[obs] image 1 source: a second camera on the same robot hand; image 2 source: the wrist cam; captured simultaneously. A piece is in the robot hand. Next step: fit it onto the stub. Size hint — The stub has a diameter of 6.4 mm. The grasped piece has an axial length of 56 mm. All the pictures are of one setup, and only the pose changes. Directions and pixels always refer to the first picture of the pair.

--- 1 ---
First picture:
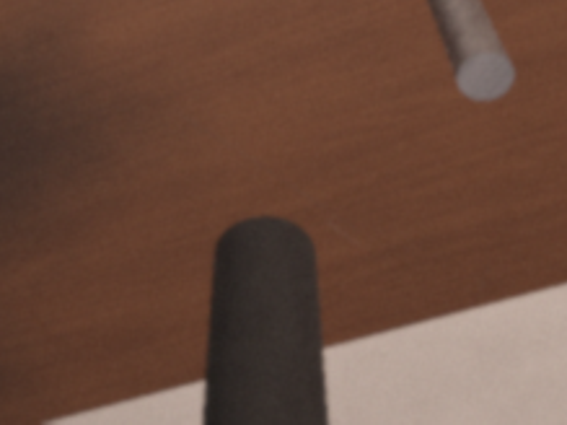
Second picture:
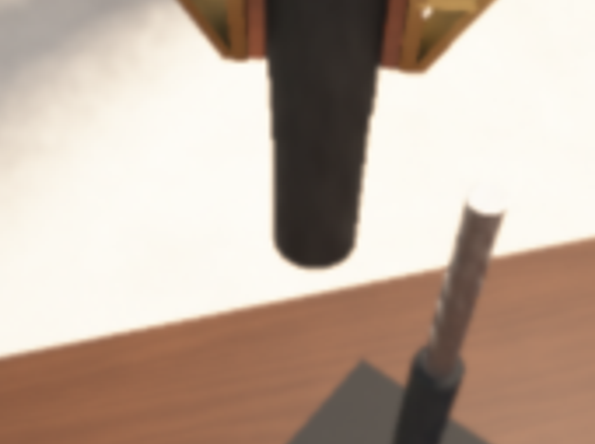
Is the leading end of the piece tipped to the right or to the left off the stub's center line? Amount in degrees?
0 degrees
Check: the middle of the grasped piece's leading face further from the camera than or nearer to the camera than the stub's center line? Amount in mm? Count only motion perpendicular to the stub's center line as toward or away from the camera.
further, 11.8 mm
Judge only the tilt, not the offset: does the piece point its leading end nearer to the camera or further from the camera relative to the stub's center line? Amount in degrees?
0 degrees

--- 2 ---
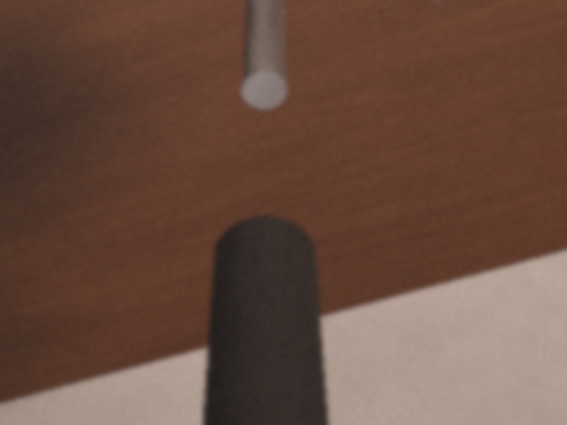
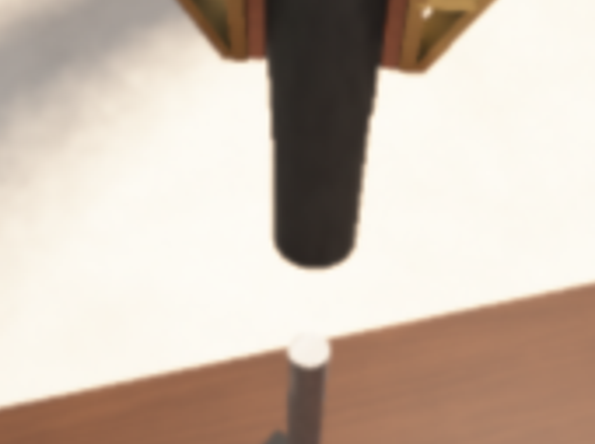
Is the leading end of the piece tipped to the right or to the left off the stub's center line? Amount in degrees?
0 degrees
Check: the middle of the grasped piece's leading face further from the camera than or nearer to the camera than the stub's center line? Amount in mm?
0.0 mm
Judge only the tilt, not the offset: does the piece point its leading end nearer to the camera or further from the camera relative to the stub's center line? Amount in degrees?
0 degrees

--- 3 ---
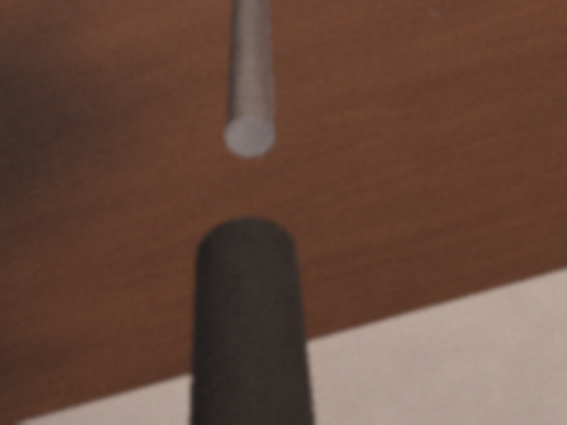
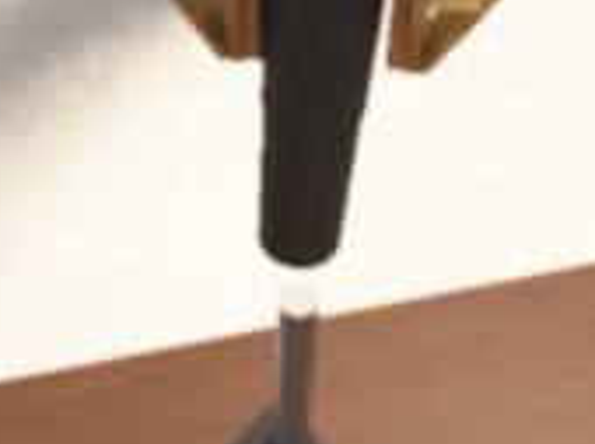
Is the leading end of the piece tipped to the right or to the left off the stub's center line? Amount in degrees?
left, 2 degrees
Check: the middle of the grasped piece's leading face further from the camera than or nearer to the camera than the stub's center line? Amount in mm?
further, 1.8 mm
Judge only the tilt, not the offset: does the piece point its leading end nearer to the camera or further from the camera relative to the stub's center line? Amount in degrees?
0 degrees

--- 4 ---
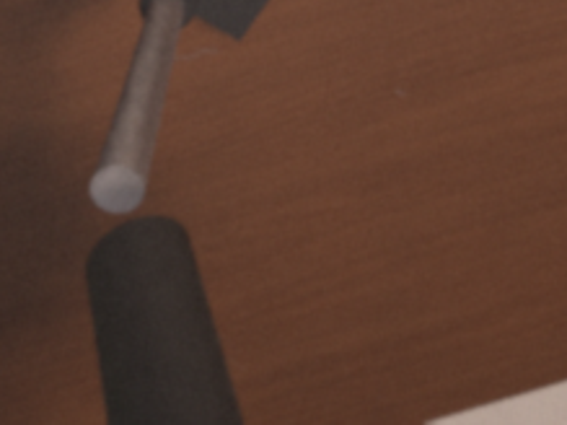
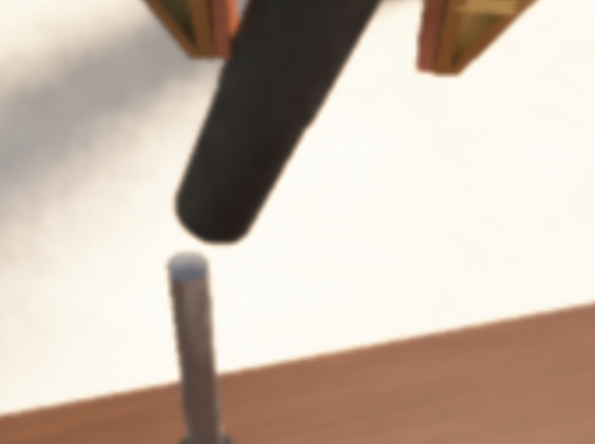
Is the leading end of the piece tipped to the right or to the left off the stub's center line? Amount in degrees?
left, 21 degrees
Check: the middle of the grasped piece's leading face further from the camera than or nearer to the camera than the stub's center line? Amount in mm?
nearer, 1.2 mm
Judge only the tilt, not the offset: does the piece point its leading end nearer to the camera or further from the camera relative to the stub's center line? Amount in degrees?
nearer, 5 degrees
